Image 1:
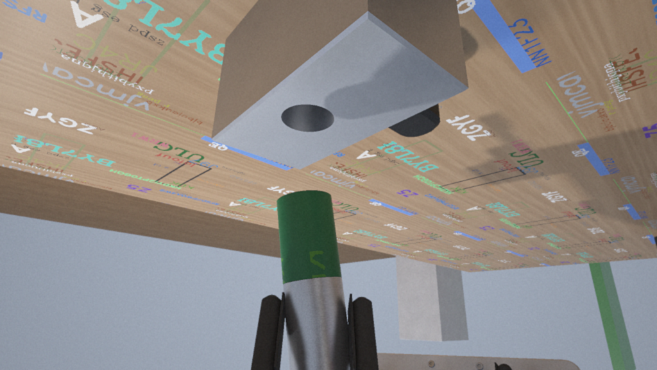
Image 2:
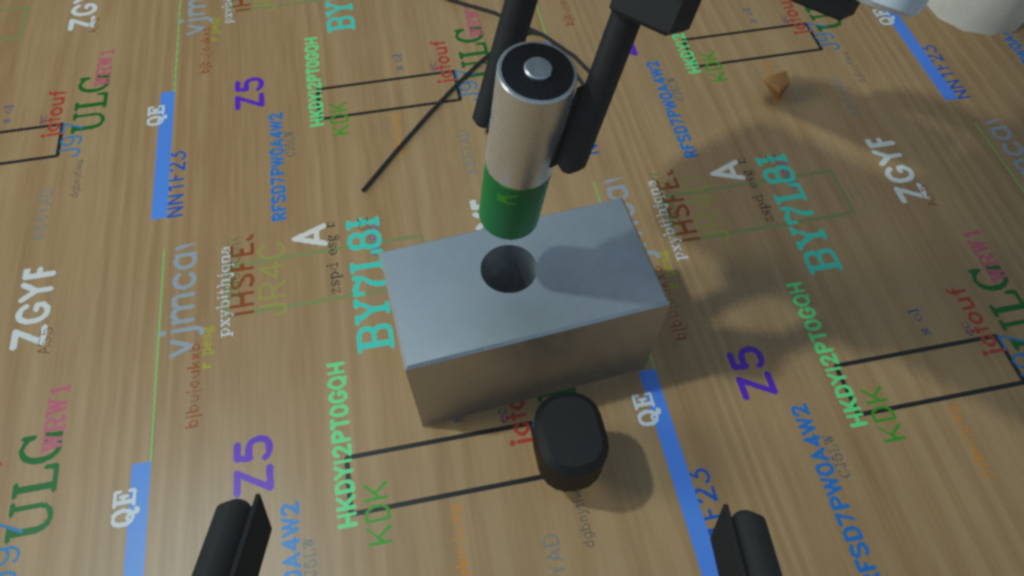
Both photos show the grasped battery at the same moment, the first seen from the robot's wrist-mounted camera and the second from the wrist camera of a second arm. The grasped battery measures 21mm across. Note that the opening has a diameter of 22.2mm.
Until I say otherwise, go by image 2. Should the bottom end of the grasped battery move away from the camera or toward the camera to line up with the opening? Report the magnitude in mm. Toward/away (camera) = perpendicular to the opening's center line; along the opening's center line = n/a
0 mm
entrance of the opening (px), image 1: (307, 119)
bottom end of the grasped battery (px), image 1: (304, 198)
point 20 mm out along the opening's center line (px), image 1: (305, 163)
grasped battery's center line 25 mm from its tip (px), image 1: (310, 264)
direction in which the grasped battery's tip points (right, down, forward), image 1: [-0.12, -0.93, 0.34]
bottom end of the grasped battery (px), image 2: (508, 213)
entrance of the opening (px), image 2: (508, 268)
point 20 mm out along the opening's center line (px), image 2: (508, 239)
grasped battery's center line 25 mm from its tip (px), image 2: (517, 172)
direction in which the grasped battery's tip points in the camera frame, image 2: [-0.11, 0.43, 0.90]
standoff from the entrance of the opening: 35 mm
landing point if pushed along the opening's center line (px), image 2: (508, 268)
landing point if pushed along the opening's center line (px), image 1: (307, 118)
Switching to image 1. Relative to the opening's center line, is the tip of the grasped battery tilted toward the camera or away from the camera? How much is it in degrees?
0 degrees
